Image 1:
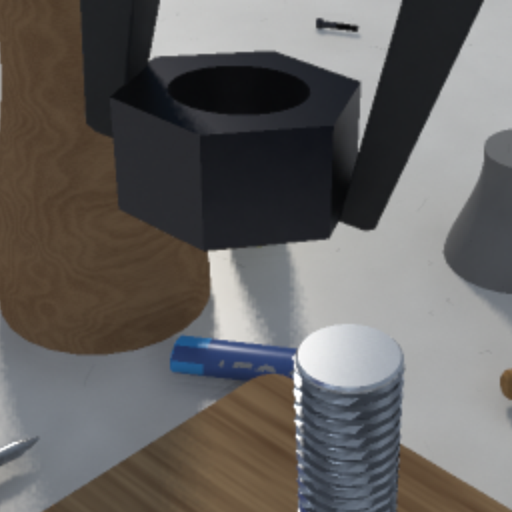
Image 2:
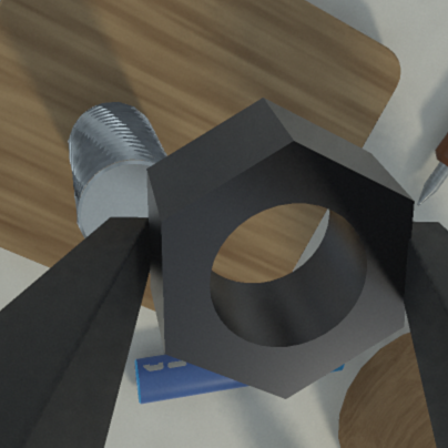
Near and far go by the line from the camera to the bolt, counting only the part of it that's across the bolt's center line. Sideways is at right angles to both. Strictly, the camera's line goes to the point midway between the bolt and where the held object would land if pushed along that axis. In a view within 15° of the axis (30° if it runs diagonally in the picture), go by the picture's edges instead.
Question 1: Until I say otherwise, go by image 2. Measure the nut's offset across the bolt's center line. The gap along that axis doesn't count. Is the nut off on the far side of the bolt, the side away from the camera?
No
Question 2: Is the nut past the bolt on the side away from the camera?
No
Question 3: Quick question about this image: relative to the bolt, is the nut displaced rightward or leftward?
It's displaced rightward.
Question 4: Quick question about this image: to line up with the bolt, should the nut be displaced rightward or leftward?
It should be displaced leftward.
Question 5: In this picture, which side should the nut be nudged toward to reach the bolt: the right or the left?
It should be nudged toward the left.
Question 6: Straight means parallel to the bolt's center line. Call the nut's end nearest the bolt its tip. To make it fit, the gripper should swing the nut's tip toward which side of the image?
Left
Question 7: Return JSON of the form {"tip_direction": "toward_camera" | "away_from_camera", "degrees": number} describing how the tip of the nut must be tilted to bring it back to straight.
{"tip_direction": "away_from_camera", "degrees": 6}
